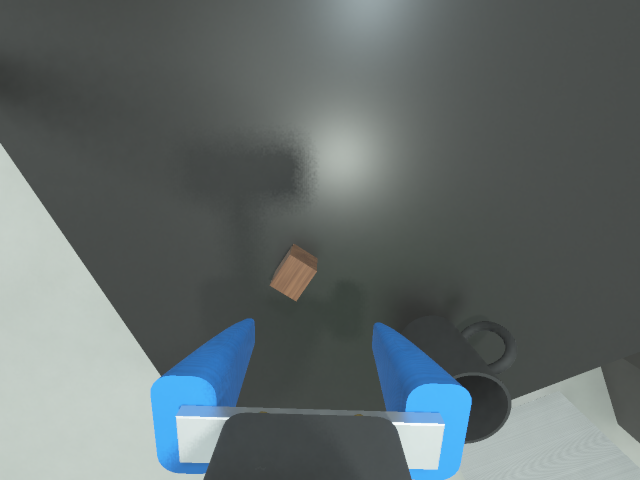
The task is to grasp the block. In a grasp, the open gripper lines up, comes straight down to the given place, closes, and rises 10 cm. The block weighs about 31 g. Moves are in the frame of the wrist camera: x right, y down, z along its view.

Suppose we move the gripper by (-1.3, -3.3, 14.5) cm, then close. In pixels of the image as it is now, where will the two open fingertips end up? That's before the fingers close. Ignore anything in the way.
(271, 259) and (337, 262)

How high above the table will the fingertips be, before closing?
1.7 cm

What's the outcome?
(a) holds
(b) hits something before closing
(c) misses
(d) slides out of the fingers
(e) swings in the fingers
a

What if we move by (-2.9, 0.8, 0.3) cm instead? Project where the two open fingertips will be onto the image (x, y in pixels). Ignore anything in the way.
(208, 343) and (324, 346)

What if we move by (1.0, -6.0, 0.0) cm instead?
(272, 230) and (389, 235)

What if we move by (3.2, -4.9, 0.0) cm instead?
(309, 248) and (427, 252)

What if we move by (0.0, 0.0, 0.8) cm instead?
(257, 327) and (370, 331)

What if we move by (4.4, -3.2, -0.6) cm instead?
(329, 278) and (450, 282)

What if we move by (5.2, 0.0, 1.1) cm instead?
(340, 326) and (451, 330)

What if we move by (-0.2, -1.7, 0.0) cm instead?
(250, 303) and (368, 306)
